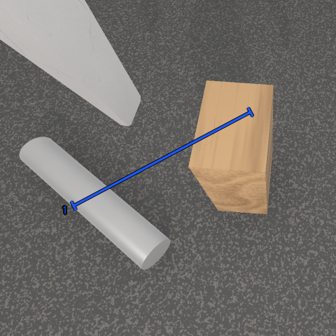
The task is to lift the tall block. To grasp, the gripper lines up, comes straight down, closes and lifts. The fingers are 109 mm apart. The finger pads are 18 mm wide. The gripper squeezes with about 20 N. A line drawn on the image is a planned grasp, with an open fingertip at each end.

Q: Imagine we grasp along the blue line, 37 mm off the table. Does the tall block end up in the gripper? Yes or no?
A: No
